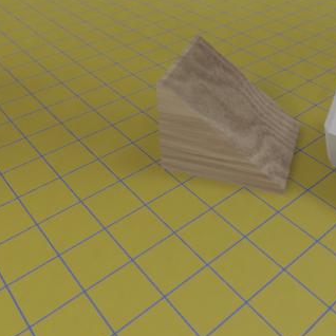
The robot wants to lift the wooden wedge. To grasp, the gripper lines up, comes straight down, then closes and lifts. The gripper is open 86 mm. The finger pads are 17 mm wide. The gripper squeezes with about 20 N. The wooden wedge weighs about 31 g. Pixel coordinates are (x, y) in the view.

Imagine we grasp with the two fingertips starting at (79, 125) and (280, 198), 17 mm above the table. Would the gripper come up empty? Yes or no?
Yes
